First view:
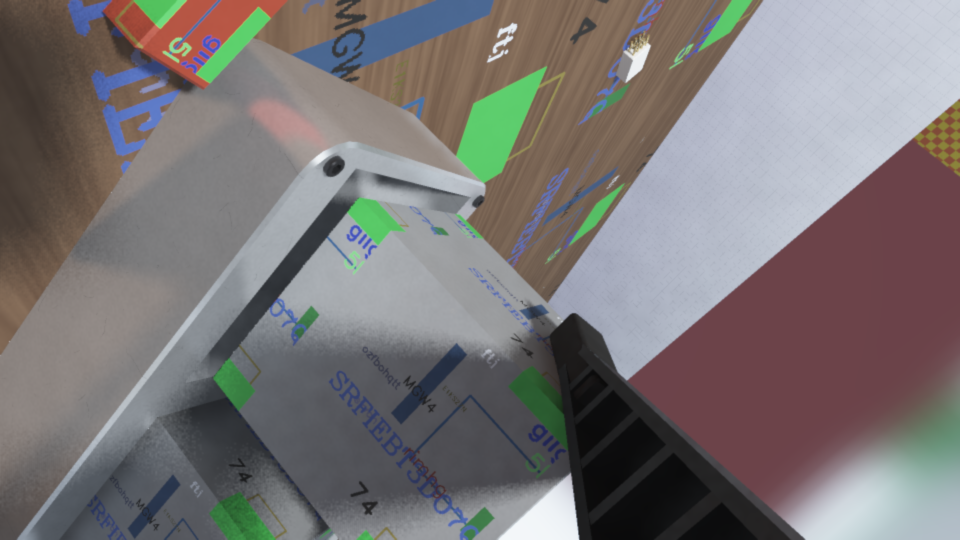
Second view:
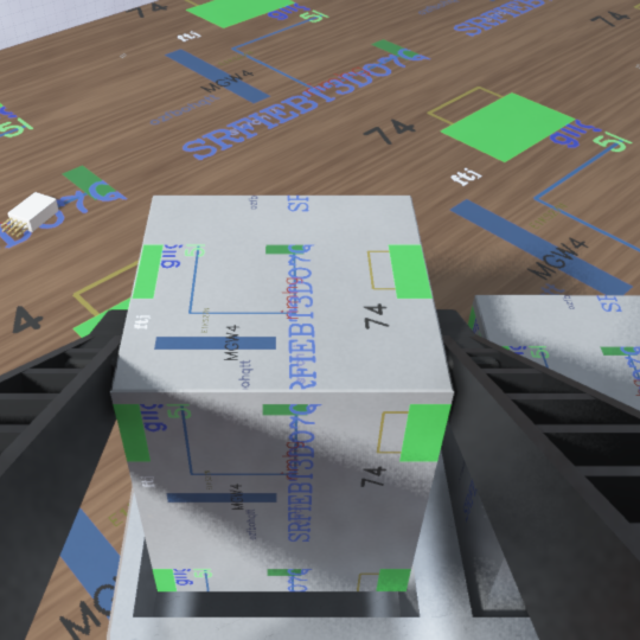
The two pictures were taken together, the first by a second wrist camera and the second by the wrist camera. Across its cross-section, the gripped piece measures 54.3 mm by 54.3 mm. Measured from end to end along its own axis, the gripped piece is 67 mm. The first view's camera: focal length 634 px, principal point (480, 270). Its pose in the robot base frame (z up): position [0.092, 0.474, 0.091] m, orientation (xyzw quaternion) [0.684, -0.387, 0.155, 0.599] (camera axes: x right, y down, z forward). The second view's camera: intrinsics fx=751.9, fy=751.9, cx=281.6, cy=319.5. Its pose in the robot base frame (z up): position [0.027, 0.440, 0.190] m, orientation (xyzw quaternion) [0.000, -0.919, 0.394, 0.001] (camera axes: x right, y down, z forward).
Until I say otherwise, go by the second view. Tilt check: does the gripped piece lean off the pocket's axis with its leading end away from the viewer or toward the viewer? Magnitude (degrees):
0°

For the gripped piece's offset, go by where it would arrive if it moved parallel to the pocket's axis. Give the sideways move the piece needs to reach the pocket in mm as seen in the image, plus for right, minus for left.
-1.2 mm

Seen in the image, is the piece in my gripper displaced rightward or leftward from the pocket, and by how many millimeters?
Rightward, 1.2 mm

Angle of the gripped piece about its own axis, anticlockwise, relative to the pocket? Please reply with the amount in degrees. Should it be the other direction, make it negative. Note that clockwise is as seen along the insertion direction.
0
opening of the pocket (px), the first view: (346, 277)
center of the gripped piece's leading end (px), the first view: (350, 285)
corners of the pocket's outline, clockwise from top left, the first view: (356, 168), (470, 197), (340, 346), (184, 383)
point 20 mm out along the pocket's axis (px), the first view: (397, 335)
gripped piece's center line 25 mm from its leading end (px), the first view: (414, 358)
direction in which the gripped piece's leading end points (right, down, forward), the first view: [-0.68, -0.70, 0.23]
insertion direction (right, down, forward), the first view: [-0.68, -0.70, 0.23]
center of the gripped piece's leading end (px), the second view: (282, 486)
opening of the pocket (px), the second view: (277, 493)
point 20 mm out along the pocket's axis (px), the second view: (276, 444)
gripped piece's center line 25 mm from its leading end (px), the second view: (282, 422)
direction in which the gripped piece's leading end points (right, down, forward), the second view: [0.00, 0.72, 0.69]
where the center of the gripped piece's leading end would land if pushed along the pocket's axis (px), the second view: (282, 490)
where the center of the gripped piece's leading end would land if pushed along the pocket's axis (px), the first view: (345, 281)

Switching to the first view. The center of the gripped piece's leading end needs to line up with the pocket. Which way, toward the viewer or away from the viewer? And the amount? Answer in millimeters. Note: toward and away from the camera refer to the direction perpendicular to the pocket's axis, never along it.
1.4 mm toward

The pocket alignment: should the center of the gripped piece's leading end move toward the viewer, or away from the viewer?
toward
